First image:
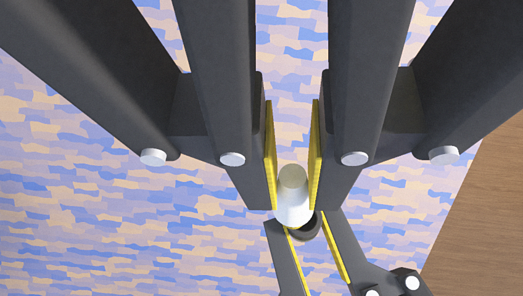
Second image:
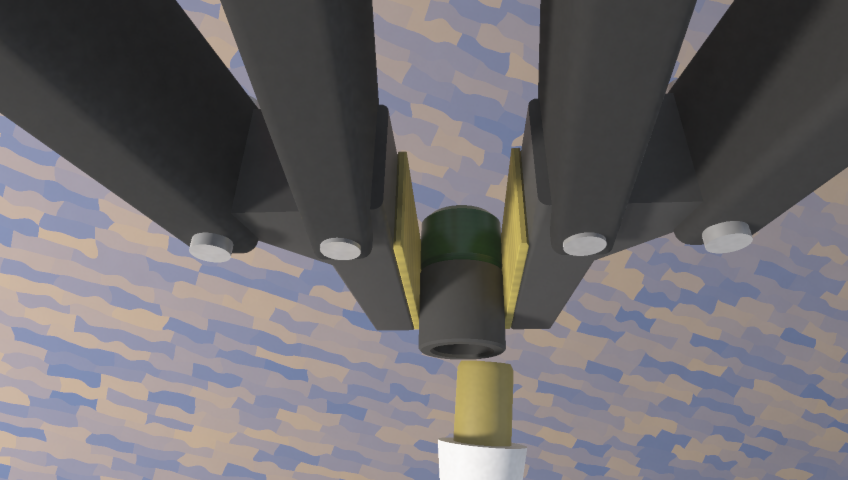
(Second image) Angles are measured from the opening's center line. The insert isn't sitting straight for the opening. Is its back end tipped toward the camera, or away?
Away

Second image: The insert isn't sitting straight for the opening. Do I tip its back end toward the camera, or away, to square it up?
Toward

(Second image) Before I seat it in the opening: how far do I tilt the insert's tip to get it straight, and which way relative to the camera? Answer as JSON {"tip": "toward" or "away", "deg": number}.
{"tip": "away", "deg": 8}

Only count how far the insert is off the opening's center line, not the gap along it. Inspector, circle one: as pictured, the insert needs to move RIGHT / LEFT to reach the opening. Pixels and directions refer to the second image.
Left

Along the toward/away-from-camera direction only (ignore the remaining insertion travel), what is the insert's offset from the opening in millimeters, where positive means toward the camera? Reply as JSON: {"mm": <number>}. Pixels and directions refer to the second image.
{"mm": -1}

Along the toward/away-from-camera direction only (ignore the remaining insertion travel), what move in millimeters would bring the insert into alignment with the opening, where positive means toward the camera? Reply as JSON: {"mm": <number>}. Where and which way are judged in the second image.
{"mm": 1}

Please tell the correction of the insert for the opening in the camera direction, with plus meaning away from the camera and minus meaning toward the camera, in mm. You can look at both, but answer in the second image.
-1 mm

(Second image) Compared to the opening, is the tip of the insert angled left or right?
Right.
